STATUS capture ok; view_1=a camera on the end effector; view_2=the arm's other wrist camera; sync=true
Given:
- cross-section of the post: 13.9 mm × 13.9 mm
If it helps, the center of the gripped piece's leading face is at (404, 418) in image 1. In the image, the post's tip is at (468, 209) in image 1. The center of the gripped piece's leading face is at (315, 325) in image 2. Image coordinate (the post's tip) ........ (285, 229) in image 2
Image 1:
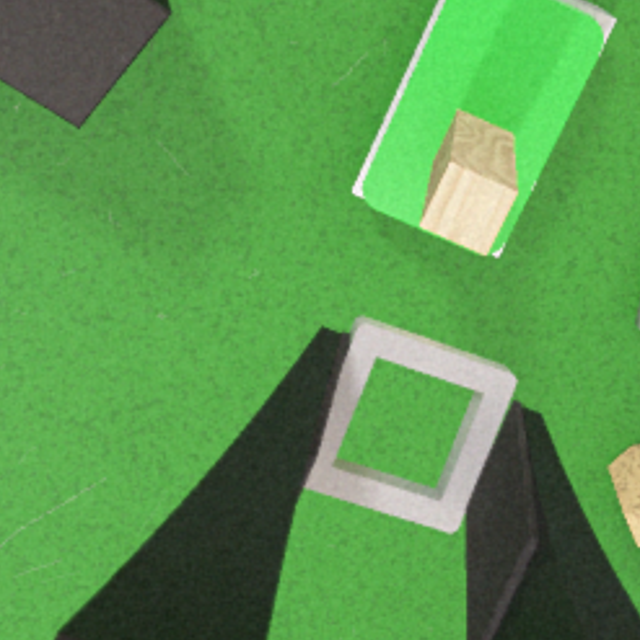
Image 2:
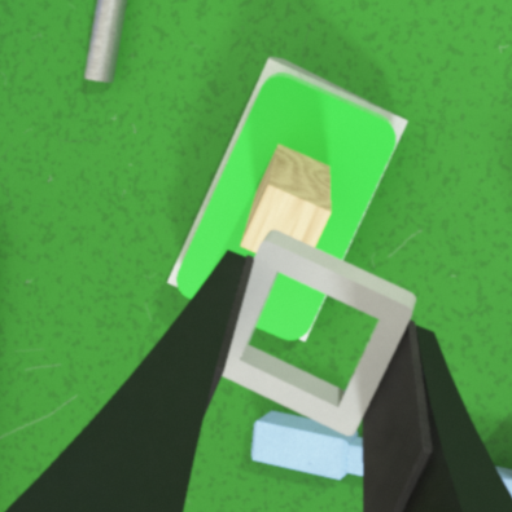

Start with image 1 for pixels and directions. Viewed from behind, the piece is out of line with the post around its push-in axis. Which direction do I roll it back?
Clockwise
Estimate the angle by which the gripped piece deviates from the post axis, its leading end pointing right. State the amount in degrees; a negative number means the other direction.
-12
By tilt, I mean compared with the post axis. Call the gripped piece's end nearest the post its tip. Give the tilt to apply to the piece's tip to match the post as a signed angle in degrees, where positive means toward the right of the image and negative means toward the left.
+12°
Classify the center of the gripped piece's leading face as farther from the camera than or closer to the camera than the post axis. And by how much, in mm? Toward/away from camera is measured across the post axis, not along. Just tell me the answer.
farther, 6 mm
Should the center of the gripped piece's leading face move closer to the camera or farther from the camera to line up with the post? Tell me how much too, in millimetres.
closer, 6 mm
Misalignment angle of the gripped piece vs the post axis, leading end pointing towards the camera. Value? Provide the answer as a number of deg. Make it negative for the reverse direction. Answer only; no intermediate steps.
-10
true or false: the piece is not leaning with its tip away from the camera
false
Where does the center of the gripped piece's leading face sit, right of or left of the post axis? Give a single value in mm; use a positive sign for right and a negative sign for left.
-6
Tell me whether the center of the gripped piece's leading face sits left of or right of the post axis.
left
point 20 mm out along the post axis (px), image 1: (465, 245)
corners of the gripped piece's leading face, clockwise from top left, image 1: (356, 313), (511, 367), (449, 521), (293, 472)
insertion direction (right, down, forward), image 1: [0.03, -0.24, 0.97]
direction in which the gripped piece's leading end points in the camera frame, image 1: [-0.20, -0.09, 0.98]
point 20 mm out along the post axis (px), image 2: (281, 257)
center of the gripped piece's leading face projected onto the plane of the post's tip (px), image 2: (318, 202)
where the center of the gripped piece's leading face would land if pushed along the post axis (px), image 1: (433, 237)
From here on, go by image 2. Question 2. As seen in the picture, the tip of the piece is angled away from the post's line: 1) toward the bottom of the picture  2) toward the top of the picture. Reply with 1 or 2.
2
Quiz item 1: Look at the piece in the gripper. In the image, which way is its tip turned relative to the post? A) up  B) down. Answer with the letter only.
A
